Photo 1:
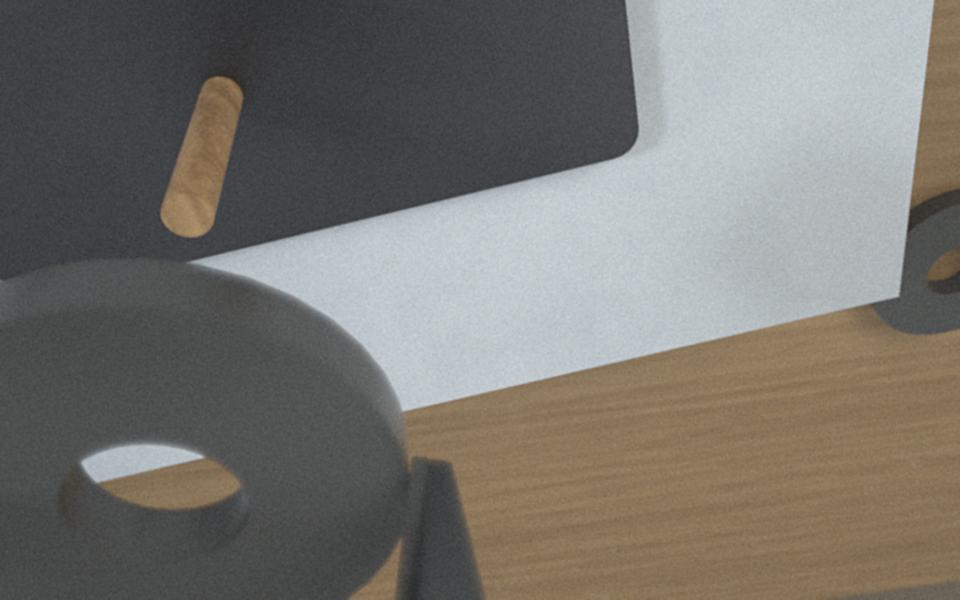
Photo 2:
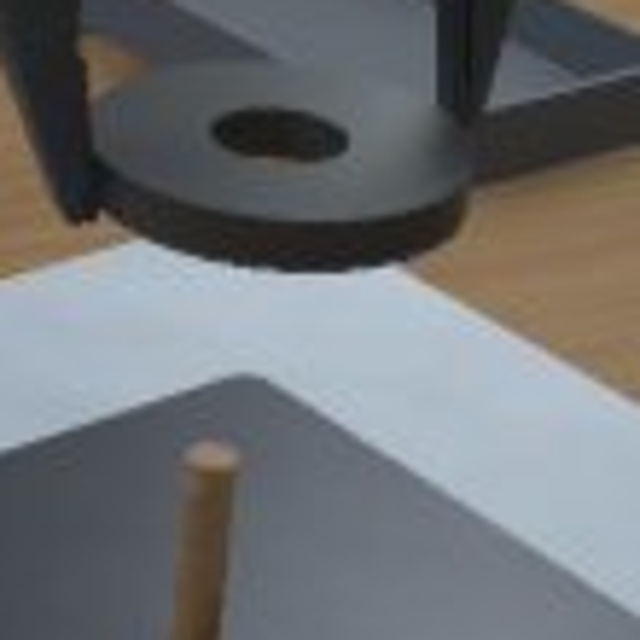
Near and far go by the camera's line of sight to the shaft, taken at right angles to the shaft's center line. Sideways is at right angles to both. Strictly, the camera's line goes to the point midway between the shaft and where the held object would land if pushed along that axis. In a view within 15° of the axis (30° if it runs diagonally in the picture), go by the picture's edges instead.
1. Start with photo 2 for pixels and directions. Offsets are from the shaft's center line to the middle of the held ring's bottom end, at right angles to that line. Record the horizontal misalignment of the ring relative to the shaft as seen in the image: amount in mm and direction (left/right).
4.5 mm right
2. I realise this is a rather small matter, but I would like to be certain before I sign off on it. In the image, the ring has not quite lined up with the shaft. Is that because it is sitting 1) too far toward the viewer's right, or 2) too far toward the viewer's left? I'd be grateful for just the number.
1
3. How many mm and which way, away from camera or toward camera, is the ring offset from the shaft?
1.3 mm toward the camera.
